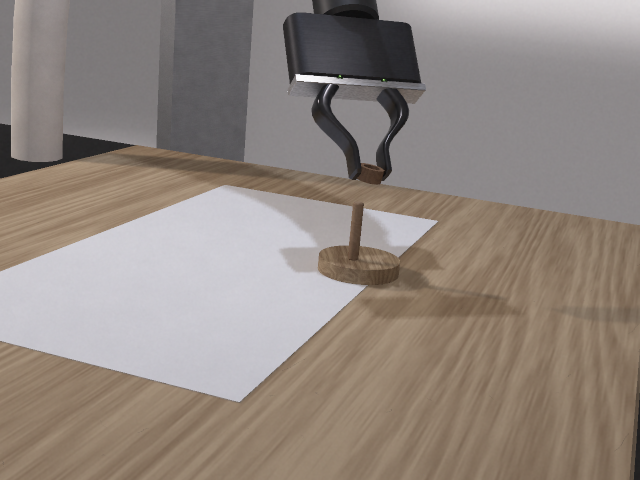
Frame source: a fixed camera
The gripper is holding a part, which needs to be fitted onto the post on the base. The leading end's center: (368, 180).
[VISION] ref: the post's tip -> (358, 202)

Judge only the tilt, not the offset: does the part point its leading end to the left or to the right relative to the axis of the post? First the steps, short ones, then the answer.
Leading end at (368, 180)
10 mm back along its center line: (371, 166)
If it were straight, that would be at (369, 166)
The difference has a component of 2.4 px to the right
At about 1.45 px/mm, that's 2.4 / 1.45 = 1.7 mm
Its upper end leans asin(1.7 / 10) = 10° that way, so its leading end points to the left
Final answer: Left

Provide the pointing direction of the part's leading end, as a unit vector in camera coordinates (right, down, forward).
[-0.24, 0.92, 0.30]

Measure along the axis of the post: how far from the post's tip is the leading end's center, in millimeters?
17.4 mm

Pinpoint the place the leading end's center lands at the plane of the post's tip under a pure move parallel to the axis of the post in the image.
(365, 204)
